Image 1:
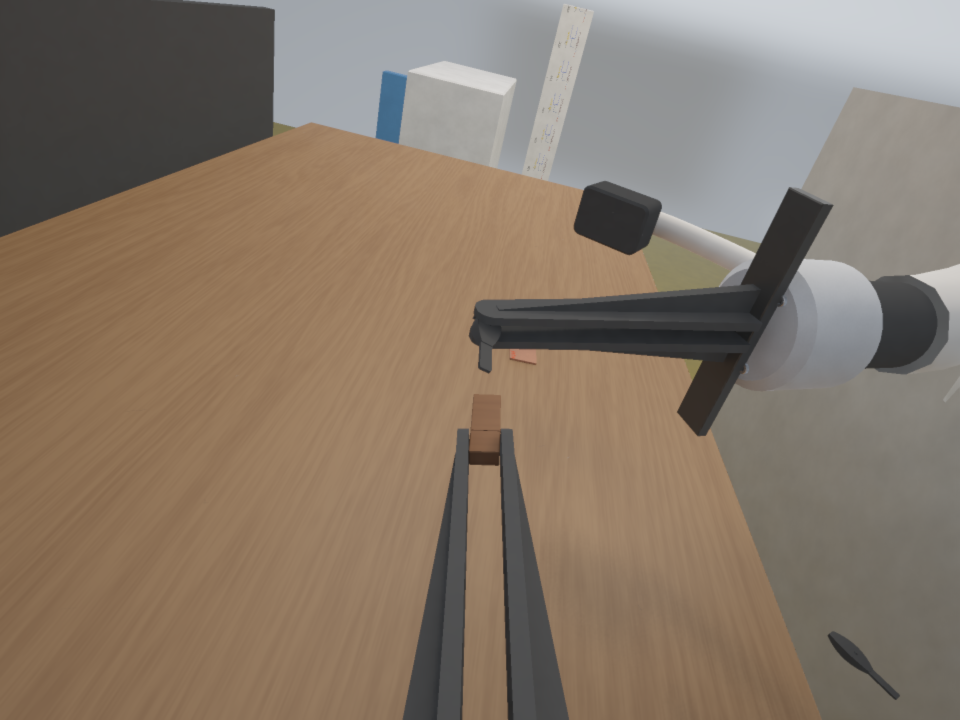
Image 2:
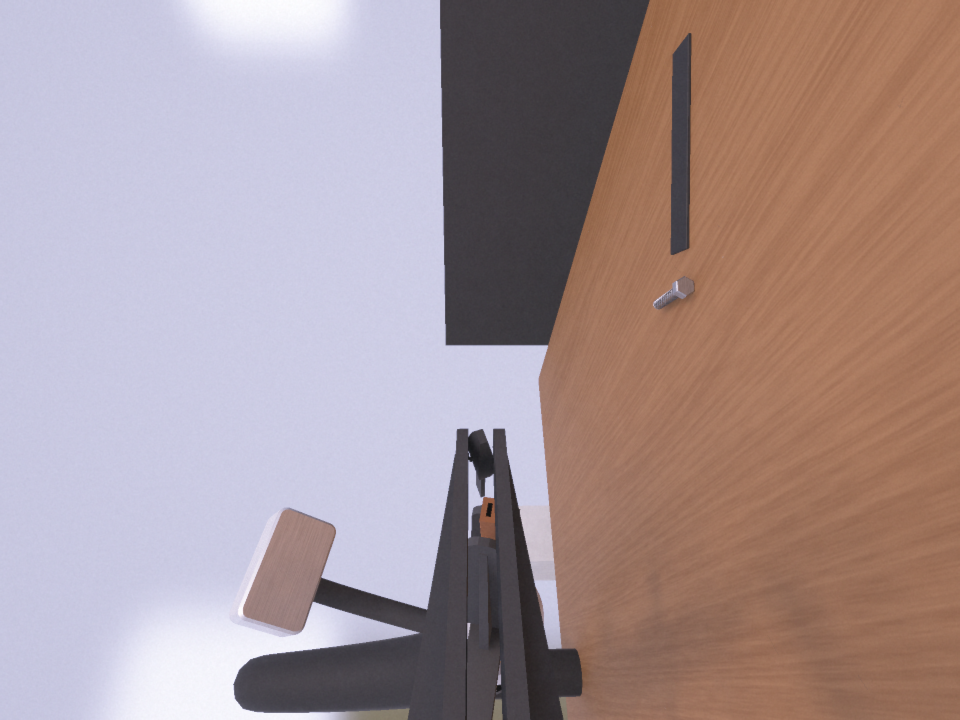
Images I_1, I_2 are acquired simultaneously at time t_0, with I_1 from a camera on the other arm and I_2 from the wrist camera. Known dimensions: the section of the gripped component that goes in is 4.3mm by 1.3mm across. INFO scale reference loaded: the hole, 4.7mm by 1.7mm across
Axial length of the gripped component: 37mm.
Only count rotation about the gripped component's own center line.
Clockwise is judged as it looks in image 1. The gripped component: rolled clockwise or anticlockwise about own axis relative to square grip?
clockwise

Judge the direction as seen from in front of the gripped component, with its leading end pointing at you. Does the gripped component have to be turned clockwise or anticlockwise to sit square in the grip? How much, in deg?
anticlockwise, 18°
